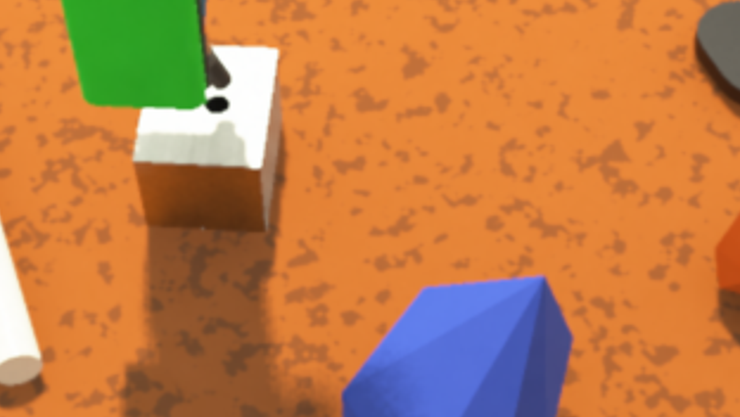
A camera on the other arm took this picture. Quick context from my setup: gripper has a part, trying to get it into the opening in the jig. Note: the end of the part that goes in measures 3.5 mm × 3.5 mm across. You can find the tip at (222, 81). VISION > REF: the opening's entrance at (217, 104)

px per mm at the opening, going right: 6.3
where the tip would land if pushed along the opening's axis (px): (225, 108)
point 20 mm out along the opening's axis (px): (205, 9)
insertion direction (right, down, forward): [0.04, 0.52, 0.85]

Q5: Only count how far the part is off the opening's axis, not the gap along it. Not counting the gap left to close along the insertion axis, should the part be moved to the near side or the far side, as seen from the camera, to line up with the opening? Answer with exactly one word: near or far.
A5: far

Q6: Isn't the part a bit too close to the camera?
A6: Yes
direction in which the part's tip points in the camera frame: [0.31, 0.29, 0.91]
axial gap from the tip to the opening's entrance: 6.2 mm
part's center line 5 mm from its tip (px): (210, 65)
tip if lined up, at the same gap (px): (213, 76)

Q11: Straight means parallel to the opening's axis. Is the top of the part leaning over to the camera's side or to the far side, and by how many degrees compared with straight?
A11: To the camera's side, 11 degrees.
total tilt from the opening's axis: 21 degrees
